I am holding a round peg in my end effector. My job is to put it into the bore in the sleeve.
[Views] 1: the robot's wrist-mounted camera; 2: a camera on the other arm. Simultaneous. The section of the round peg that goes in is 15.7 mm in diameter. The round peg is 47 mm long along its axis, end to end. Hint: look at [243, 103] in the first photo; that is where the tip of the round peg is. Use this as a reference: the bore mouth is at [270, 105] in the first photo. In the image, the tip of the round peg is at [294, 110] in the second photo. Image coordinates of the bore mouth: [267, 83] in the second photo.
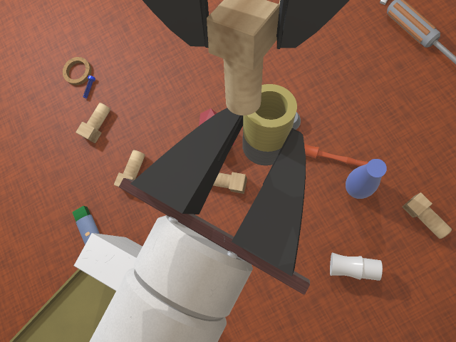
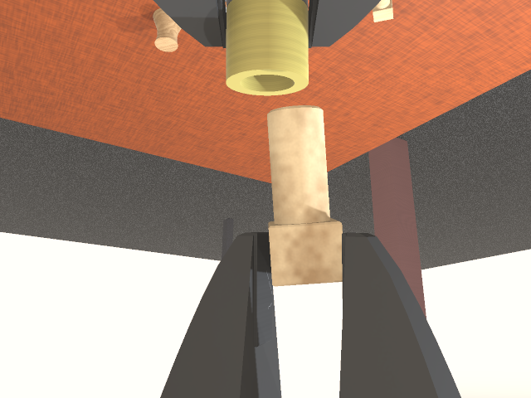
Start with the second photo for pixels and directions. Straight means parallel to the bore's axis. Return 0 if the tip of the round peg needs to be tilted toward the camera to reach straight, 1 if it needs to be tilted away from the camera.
1
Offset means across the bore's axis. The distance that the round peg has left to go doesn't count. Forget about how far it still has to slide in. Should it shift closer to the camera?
No
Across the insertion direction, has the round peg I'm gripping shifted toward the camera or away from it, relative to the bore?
It has shifted toward the camera.
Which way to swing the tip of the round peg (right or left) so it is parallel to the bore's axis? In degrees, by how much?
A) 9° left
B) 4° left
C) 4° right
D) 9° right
C
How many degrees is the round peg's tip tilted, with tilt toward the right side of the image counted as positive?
-4°
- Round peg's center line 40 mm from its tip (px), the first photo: [243, 27]
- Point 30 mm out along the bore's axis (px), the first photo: [276, 61]
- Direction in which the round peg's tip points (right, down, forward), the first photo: [0.03, 0.54, 0.84]
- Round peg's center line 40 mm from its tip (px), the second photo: [304, 252]
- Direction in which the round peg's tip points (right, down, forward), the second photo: [-0.07, -1.00, 0.00]
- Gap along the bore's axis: 12.0 mm
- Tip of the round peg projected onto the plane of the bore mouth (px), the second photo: [294, 68]
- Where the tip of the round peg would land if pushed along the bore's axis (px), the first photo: [242, 118]
